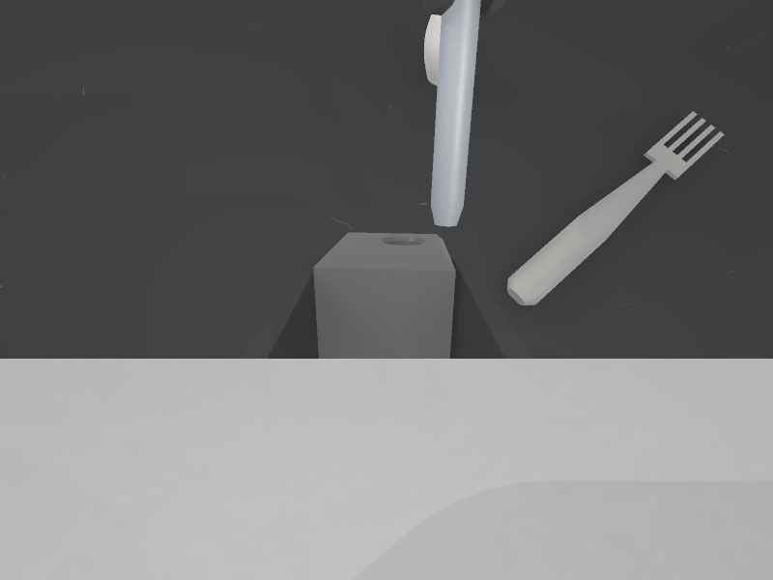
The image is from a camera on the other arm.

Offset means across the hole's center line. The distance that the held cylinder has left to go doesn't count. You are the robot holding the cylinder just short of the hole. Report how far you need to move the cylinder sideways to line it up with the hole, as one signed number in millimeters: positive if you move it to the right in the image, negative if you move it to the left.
-12.2 mm
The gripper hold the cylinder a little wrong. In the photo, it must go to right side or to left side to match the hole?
Left side
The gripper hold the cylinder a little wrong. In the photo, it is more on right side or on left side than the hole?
Right side
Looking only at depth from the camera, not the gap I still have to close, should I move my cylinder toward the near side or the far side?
Toward the near side.
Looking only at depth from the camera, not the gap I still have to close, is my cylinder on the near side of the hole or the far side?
It's on the far side.
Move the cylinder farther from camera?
No
